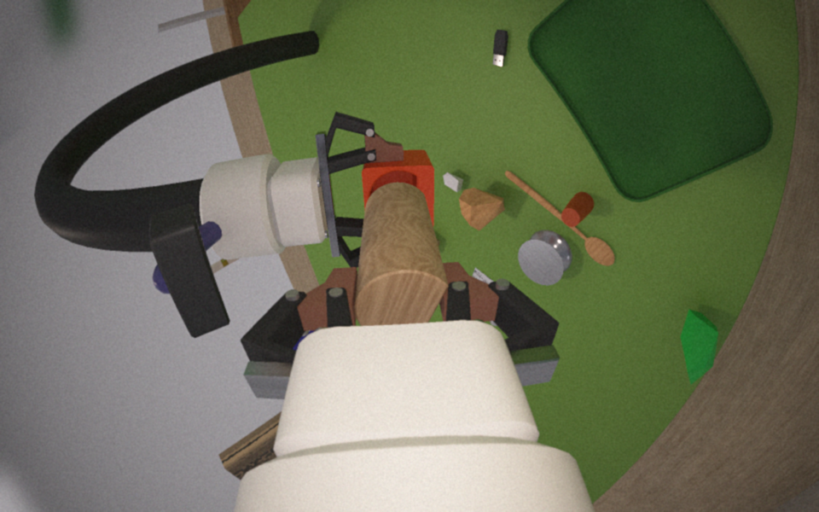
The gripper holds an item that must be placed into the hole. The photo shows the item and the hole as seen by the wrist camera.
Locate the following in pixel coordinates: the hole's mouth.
(399, 200)

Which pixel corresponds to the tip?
(397, 212)

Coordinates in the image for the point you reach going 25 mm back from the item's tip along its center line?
(399, 236)

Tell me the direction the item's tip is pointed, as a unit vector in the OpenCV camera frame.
[-0.07, -0.56, 0.83]

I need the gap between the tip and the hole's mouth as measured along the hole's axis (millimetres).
28.5

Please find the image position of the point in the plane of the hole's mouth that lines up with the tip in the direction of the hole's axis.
(396, 193)

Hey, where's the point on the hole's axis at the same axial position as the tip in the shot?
(400, 220)

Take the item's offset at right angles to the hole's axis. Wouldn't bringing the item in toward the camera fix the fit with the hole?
No

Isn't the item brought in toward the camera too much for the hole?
Yes

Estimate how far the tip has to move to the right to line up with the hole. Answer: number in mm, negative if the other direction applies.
1.4

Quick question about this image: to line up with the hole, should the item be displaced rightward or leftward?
It should be displaced rightward.

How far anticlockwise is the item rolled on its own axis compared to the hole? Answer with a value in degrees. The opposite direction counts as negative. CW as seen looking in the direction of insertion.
-21

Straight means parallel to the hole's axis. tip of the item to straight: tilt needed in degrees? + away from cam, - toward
+2°
